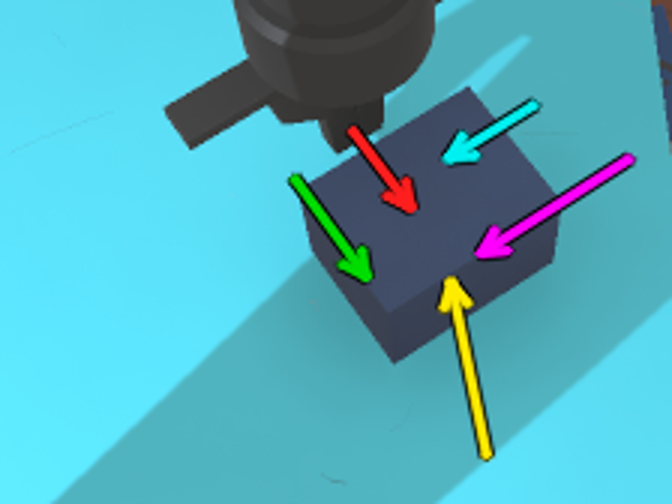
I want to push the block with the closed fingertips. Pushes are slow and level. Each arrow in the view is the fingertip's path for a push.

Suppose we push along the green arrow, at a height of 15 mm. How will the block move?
It slides, and turns counterclockwise by about 25° (seen from above).
